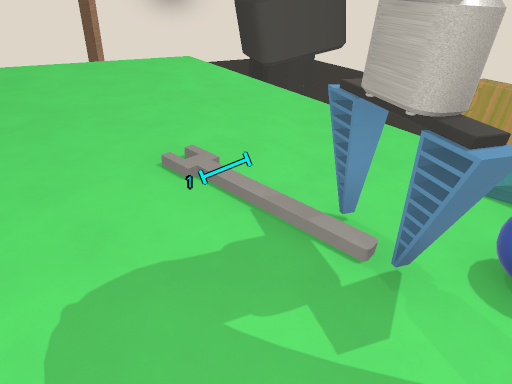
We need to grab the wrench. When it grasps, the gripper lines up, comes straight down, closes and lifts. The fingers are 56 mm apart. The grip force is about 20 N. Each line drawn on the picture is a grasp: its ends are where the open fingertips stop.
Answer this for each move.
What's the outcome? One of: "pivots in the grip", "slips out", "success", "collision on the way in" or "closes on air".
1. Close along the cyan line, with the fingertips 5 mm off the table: success
